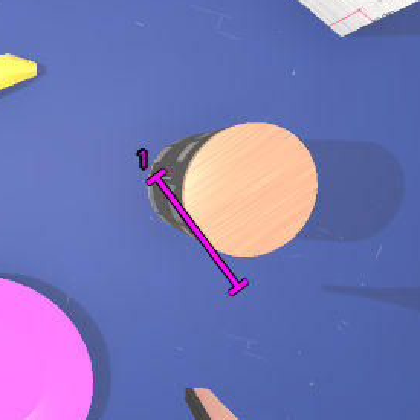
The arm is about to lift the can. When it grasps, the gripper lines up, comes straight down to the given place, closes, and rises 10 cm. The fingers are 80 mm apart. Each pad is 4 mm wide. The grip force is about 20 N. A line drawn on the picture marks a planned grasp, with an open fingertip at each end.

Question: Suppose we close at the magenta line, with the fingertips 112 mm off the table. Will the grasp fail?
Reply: Yes.
